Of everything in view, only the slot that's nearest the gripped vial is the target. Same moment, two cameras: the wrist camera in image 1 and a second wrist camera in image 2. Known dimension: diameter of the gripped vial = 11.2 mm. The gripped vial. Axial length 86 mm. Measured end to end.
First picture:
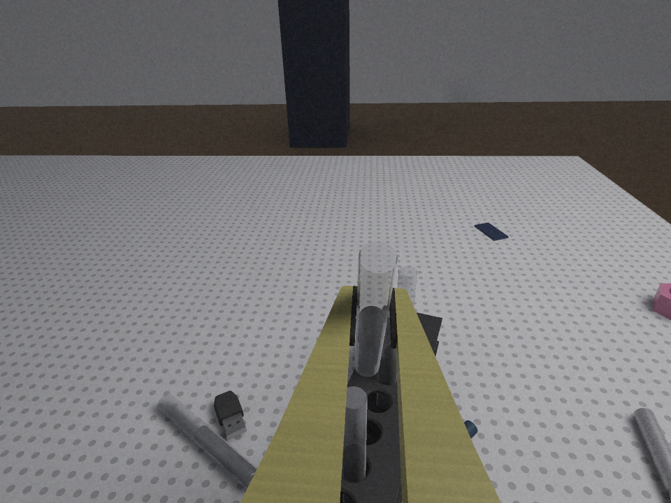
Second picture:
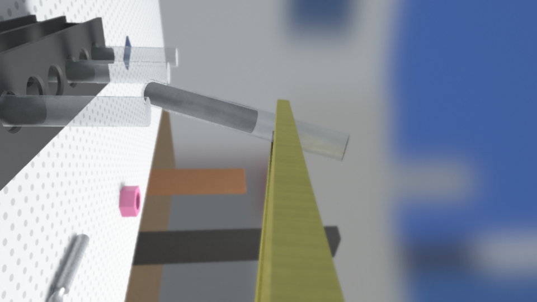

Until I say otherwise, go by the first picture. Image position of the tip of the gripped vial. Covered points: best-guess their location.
(366, 365)
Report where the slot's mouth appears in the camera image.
(366, 430)
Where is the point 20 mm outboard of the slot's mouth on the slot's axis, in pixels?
(367, 404)
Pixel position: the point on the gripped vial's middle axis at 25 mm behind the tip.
(369, 343)
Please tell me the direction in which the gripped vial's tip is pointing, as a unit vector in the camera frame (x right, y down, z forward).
[0.03, 0.59, 0.81]
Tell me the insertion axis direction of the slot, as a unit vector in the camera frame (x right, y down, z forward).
[0.02, 0.86, 0.51]
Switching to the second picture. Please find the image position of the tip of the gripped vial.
(147, 91)
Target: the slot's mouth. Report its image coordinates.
(36, 94)
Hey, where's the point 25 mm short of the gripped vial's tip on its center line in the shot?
(201, 107)
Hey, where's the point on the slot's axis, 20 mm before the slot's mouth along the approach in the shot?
(88, 95)
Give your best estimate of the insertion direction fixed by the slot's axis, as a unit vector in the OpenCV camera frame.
[-0.99, 0.00, -0.12]
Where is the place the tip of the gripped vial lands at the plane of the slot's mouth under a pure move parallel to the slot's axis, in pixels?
(38, 90)
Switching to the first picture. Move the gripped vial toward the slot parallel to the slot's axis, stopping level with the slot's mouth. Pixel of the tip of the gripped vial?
(365, 426)
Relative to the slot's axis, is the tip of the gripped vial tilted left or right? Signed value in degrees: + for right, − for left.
-1.7
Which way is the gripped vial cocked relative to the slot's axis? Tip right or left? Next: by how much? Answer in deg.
1.7° left
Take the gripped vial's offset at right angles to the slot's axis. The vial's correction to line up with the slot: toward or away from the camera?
Toward
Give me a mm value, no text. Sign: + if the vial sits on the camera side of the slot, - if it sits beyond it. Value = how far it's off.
-2.4
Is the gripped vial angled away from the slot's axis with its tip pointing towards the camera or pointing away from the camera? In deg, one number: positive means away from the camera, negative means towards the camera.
23.0
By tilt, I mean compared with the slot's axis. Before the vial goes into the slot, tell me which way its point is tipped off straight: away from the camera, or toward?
Away
